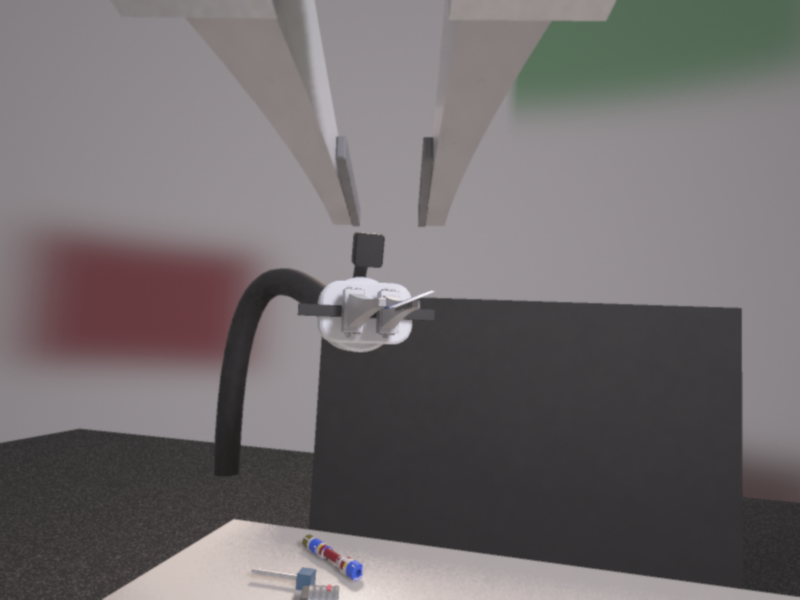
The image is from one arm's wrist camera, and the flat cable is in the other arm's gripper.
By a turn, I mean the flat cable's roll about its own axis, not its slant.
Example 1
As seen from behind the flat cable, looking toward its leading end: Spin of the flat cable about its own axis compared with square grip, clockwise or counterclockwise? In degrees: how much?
23.3° clockwise
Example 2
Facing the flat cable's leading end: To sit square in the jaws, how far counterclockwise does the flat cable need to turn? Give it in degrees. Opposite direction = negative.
-23.3
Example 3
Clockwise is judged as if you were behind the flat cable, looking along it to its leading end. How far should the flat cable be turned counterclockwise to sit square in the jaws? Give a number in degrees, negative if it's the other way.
23.3
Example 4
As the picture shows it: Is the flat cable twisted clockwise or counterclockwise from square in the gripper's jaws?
counterclockwise
